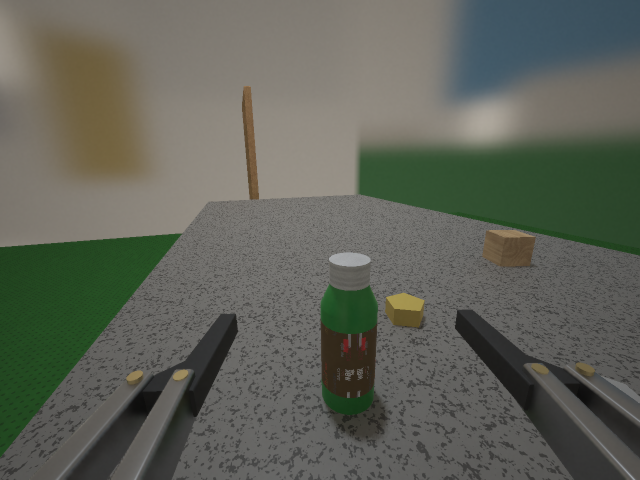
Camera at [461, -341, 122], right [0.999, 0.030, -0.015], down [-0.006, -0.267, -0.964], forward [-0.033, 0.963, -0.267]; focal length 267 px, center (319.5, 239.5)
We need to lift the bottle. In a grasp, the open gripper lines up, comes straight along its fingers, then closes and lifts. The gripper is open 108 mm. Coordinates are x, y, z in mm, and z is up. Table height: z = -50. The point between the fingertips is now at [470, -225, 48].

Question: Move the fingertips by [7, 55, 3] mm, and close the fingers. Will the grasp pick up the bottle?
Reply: Yes
